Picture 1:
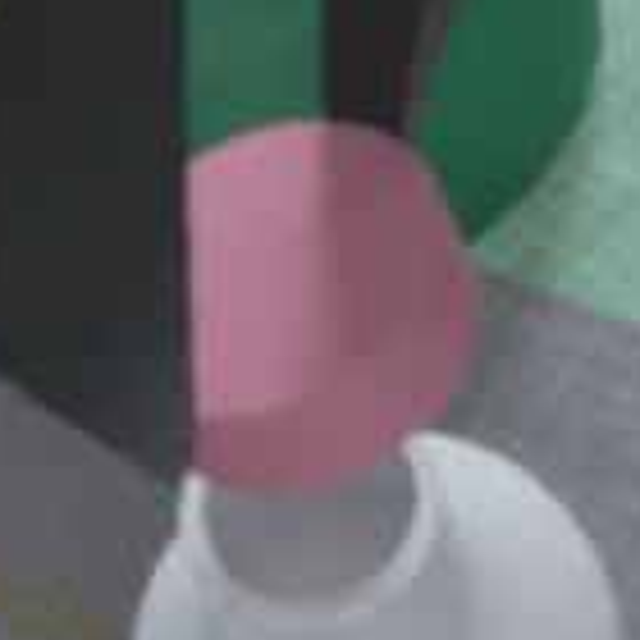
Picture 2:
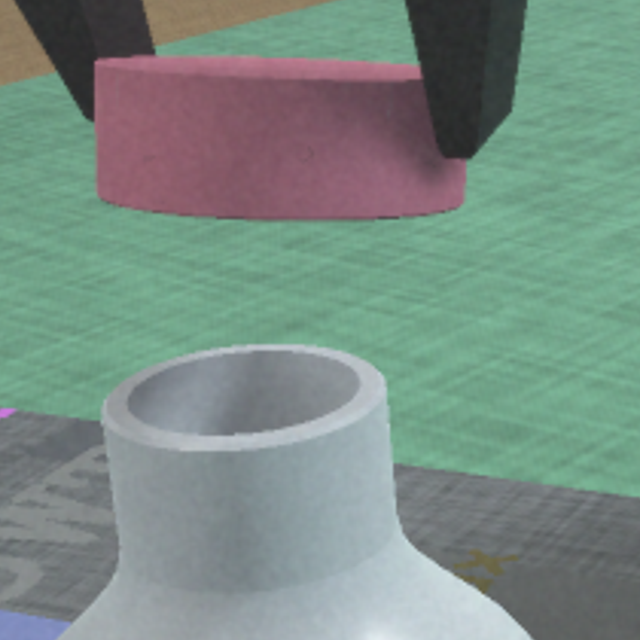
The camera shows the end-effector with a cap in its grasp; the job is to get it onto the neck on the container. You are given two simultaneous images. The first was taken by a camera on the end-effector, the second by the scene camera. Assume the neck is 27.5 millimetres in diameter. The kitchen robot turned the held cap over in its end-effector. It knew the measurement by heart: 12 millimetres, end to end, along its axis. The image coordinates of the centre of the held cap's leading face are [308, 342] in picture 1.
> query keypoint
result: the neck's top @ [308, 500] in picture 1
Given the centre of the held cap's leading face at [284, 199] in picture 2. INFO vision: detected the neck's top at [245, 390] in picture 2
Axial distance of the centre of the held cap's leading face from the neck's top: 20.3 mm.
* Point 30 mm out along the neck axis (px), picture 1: [242, 340]
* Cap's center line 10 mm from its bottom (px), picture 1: [270, 276]
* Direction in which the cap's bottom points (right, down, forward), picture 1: [0.38, 0.60, 0.70]
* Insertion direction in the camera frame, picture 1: [0.23, 0.55, 0.80]
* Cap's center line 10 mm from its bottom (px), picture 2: [283, 91]
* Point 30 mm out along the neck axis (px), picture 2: [212, 91]
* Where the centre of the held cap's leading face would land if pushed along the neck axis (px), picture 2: [303, 400]
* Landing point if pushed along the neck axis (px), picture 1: [346, 449]
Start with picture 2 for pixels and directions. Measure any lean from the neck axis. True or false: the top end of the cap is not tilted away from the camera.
False
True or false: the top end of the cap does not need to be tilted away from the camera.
True
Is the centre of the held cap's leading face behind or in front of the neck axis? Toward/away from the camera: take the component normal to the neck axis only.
In front
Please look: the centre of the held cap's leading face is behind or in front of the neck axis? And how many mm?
4.1 mm in front
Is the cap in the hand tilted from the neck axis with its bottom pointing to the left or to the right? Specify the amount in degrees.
6° left
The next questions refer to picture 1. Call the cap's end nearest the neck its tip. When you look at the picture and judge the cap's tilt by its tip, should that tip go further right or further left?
The tip should go further left.
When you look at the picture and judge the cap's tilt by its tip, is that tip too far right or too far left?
The tip is too far right.
